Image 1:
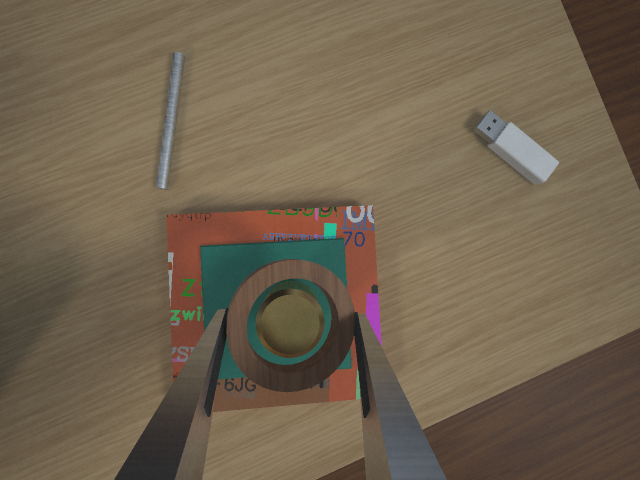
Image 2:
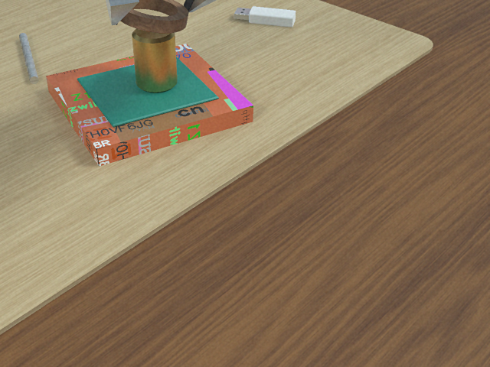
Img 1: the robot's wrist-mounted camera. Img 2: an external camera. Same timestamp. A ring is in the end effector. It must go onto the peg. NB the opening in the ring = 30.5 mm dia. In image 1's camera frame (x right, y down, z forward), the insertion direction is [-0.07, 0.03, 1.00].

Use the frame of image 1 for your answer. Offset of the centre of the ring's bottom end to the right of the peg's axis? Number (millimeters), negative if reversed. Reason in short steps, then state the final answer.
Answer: Leading end at (289, 320), peg at (290, 324)
Gap along the axis ≈ 6.4 mm
Pushed straight on, it lands at (290, 316)
Its miss has a component of 0.2 px to the left
Scale that way ≈ 2.74 px/mm
Offset = 0.2 / 2.74 = 0.1 mm
Final answer: -0.1
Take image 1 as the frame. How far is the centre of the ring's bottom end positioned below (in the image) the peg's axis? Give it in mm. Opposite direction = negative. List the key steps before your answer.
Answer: Leading end at (289, 320), peg at (290, 324)
Gap along the axis ≈ 6.4 mm
Pushed straight on, it lands at (290, 316)
Its miss has a component of 7.7 px toward the top of the picture
Scale that way ≈ 2.75 px/mm
Offset = 7.7 / 2.75 = 2.8 mm
Final answer: -2.8
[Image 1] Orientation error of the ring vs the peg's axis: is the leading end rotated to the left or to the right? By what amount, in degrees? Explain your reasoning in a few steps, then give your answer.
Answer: Leading end at (289, 320)
10 mm back along its center line: (296, 326)
If it were straight, that would be at (289, 326)
The difference has a component of 6.8 px to the right
At about 3.15 px/mm, that's 6.8 / 3.15 = 2.2 mm
Its rear end leans asin(2.2 / 10) = 13° that way, so its leading end points to the left
Final answer: 13° left
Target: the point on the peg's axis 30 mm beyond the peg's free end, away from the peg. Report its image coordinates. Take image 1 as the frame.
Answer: (288, 348)
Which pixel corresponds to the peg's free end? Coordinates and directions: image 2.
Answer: (153, 30)
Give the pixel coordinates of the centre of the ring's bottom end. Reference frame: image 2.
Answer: (150, 18)
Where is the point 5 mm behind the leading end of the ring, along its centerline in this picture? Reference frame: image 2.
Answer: (152, 10)
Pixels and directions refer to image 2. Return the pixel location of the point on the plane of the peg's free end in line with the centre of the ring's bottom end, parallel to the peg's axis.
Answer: (151, 28)
